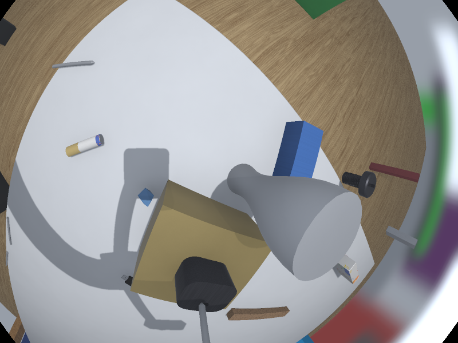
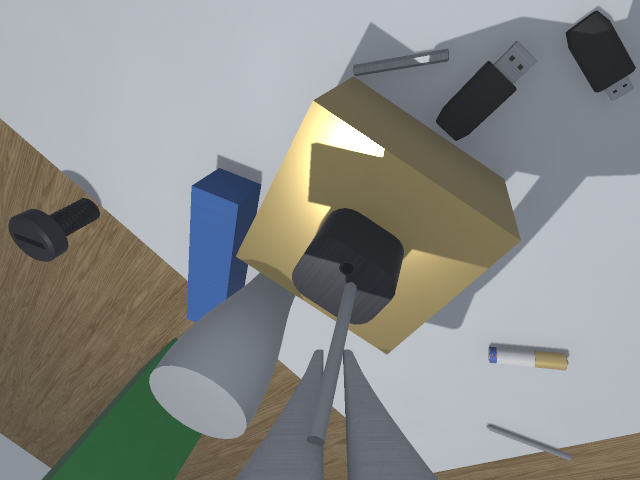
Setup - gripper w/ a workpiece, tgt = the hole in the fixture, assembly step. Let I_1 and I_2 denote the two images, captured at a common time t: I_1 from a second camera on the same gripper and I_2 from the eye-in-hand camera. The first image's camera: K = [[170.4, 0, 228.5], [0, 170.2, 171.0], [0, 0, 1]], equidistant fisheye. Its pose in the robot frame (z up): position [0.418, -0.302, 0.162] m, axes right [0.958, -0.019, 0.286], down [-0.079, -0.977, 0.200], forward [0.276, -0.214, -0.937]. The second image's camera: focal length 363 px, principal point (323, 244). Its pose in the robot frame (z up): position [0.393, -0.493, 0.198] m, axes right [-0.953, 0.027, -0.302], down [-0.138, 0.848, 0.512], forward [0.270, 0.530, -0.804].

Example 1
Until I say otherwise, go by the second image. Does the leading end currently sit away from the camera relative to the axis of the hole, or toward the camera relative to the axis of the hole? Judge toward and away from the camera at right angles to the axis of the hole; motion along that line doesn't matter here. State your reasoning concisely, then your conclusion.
The second image: leading end at (351, 282), hole at (347, 269)
The first image: leading end at (201, 302), hole at (205, 305)
Let g be the gap along the axis, d the offset away from the second image's camera, and s the offset to the right in the second image
s ≈ 3.6 mm
In the second image it looks 4.1 mm out along the axis: 0.62 g + 0.79 d - 0.02 s = 4.1
In the first image it looks -2.1 mm out along the axis: 0.84 g - 0.52 d - 0.17 s = -2.1
Solving: g = 1.0 mm, d = 4.5 mm
=> Away
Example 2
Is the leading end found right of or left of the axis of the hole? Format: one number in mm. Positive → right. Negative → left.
3.6
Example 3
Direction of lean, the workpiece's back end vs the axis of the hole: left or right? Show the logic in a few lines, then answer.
Leading end at (351, 282)
50 mm back along its center line: (325, 396)
If it were straight, that would be at (307, 392)
The difference has a component of 18.0 px right
At about 3.74 px/mm, that's 18.0 / 3.74 = 4.8 mm
Its back end leans asin(4.8 / 50) = 6° that way, so its leading end points left
=> Right
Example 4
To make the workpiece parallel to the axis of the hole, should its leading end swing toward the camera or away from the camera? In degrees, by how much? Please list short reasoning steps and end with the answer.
If it were straight, the workpiece would be seen about 40° from end-on
It's seen about 39° from end-on
Its back end leans 40 - 39 = 1° toward the camera, so its leading end points away from the camera
=> 1 deg toward
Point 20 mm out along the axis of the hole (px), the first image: (211, 328)
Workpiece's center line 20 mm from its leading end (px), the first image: (204, 327)
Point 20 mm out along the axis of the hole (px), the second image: (332, 303)
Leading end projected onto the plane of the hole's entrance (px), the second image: (352, 281)
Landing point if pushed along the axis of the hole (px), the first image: (201, 301)
